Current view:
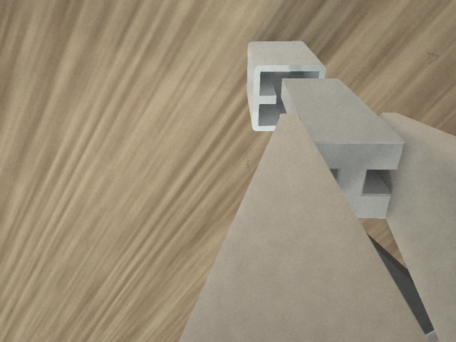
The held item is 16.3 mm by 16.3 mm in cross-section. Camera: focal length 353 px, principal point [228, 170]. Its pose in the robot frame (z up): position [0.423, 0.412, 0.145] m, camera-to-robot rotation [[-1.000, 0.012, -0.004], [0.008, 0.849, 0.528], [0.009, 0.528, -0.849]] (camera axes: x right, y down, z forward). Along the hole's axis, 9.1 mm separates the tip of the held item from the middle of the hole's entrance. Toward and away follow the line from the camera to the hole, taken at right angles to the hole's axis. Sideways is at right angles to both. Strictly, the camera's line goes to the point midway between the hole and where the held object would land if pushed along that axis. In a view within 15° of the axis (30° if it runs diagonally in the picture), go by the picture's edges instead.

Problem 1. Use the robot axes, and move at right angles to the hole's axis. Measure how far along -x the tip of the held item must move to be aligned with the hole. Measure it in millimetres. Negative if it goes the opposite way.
-4.5
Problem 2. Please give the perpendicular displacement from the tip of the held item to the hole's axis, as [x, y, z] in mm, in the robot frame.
[4.5, 1.6, 0.0]
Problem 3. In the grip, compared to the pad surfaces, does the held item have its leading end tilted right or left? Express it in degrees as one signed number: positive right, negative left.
2
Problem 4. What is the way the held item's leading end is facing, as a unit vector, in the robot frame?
[-0.04, 0.07, -1.00]
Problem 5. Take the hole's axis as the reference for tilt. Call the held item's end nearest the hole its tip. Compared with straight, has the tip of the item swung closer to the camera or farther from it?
farther
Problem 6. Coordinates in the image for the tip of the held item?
[307, 105]
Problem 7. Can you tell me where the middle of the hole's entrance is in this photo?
[287, 99]
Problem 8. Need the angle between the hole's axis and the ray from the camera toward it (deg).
23°
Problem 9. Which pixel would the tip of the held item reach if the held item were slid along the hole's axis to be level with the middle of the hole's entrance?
[301, 94]
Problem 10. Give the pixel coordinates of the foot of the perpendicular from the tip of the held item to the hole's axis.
[292, 110]
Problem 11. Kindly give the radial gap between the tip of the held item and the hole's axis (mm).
4.8 mm
